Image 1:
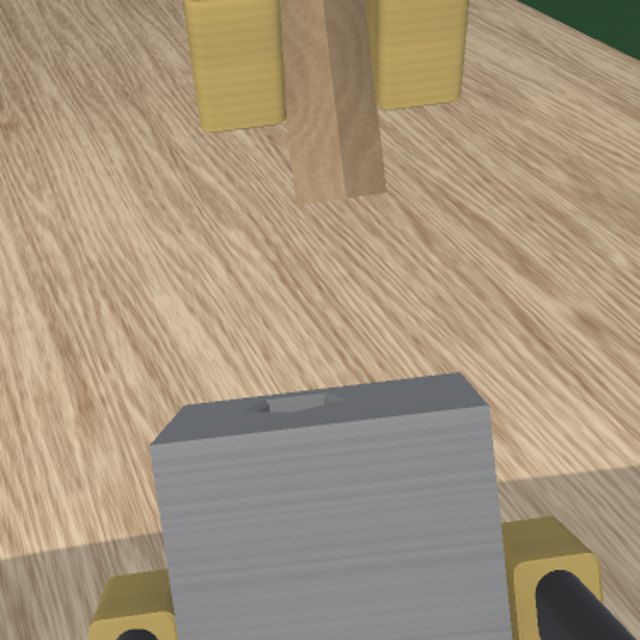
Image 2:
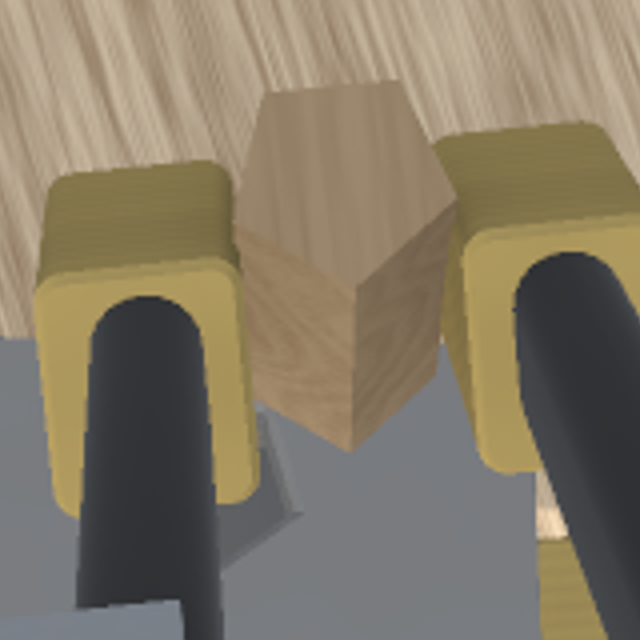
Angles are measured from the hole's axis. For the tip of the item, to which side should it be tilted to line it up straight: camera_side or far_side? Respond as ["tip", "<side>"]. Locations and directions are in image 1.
["tip", "camera_side"]
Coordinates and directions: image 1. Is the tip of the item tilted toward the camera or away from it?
away
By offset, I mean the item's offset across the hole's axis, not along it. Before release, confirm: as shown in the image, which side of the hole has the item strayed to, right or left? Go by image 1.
Right
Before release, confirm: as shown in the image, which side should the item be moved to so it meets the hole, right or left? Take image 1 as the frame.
Left
